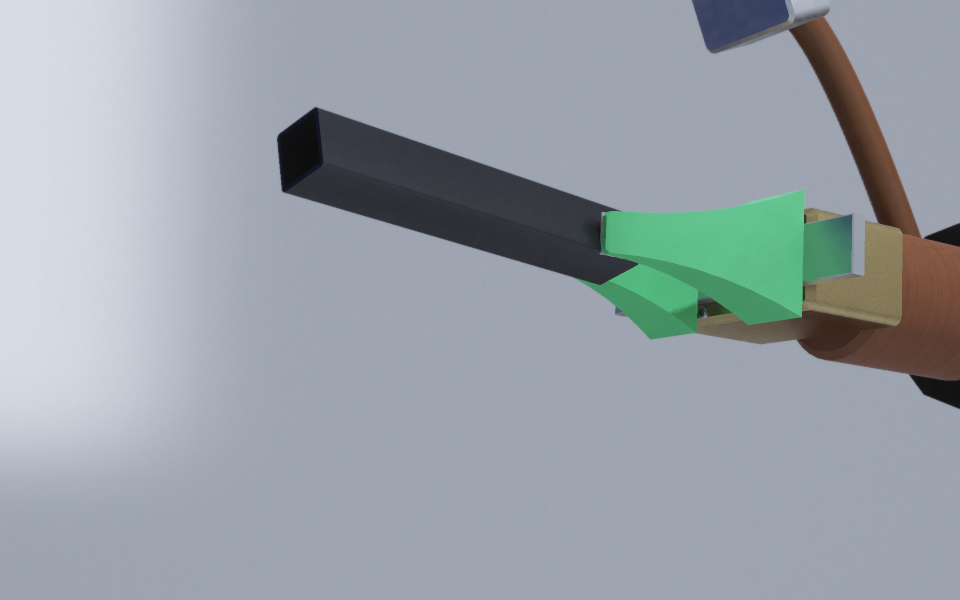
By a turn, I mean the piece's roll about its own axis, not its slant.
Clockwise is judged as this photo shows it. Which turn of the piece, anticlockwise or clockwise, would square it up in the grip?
clockwise
